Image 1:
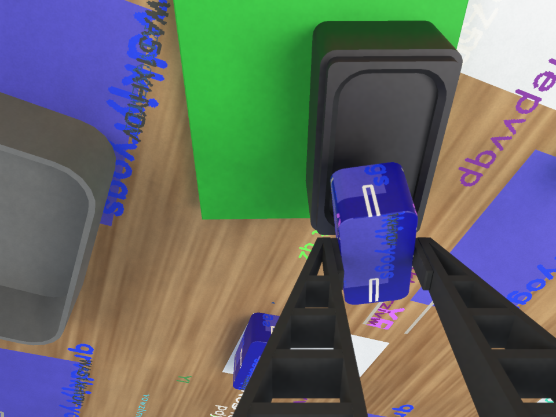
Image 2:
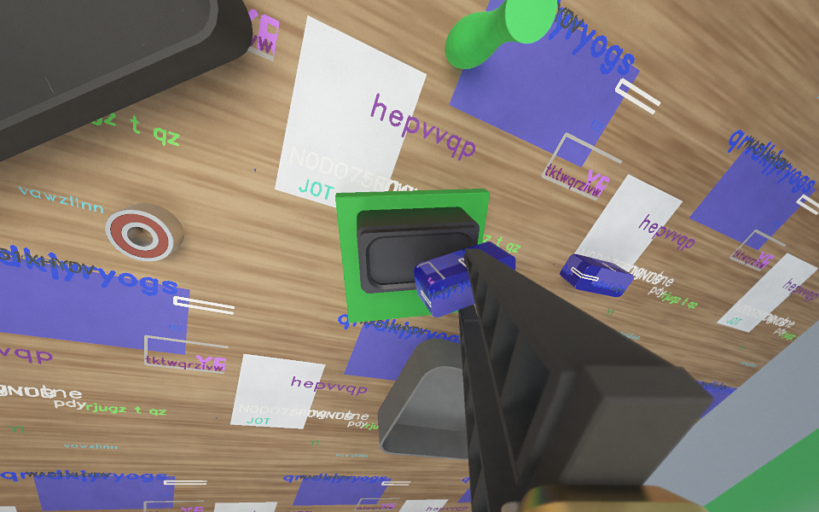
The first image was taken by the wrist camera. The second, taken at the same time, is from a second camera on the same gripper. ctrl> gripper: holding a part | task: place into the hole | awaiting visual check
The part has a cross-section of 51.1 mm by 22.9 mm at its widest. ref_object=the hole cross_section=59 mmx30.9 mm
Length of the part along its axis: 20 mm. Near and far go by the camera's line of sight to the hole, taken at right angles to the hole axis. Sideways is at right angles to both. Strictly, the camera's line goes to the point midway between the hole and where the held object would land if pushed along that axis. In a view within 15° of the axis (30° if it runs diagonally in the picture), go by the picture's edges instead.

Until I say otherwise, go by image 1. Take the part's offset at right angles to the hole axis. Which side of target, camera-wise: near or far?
Far.
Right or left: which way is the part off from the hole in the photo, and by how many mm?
Left, 9.9 mm
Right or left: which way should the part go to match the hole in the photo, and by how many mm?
Right, 9.9 mm
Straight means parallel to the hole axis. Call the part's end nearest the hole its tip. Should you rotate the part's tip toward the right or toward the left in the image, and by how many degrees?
Toward the left, 2.6°
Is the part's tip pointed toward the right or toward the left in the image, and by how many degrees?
Toward the right, 2.6°
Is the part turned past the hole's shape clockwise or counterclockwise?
counterclockwise
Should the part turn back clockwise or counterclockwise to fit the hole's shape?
clockwise
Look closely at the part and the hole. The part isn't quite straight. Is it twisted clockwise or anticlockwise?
anticlockwise
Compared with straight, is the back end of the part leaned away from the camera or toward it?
Away from the camera
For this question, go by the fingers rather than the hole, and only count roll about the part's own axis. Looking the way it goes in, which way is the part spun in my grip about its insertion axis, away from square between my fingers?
Counterclockwise
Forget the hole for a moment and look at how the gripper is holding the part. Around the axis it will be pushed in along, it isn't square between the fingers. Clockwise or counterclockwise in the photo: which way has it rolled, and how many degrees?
counterclockwise, 8.8 degrees
